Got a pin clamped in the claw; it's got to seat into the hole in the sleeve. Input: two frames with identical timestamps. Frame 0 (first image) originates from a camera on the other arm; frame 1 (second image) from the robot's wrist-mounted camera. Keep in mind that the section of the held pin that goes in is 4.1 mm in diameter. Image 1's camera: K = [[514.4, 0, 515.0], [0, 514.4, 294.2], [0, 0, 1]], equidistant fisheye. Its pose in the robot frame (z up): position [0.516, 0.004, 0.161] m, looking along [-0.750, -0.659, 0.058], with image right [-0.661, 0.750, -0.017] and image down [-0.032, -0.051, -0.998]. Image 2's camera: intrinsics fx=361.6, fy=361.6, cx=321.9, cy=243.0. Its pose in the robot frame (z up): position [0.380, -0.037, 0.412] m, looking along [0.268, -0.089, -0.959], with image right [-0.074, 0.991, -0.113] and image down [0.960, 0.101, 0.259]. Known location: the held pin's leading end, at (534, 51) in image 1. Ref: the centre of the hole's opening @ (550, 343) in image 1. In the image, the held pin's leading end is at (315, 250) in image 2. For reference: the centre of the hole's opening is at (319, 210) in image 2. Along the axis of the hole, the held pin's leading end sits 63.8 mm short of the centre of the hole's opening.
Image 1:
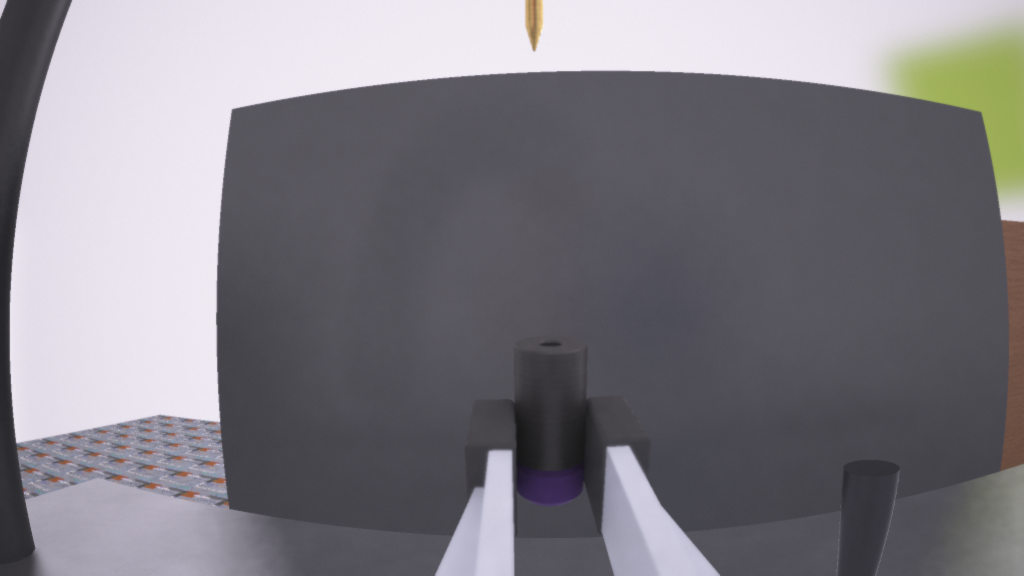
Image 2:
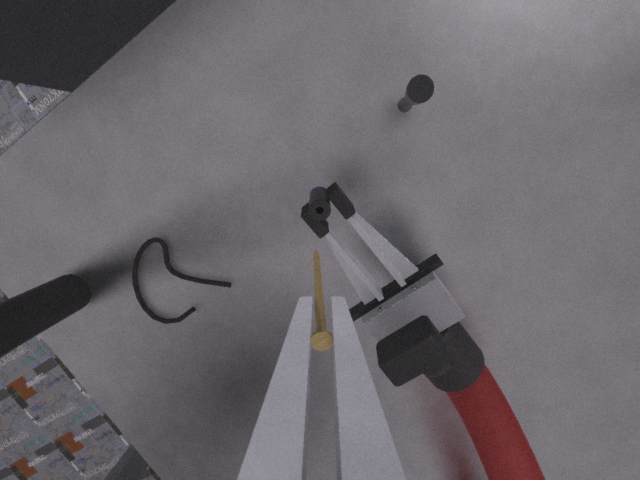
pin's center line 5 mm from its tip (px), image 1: (534, 30)
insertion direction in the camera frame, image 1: [0.01, 0.99, 0.14]
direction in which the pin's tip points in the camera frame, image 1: [0.00, 0.98, 0.18]
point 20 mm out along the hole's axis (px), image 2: (319, 220)
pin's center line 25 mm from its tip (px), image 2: (317, 273)
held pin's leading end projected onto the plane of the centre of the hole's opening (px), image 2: (316, 212)
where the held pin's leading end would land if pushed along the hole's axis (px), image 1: (538, 343)
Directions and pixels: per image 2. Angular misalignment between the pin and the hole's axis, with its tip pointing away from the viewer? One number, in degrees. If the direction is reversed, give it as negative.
-1
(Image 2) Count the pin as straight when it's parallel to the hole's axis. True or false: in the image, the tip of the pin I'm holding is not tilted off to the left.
False
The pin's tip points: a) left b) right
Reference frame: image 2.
a
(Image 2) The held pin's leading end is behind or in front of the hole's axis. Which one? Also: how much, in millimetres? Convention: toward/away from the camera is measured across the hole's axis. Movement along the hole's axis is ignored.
1.5 mm behind
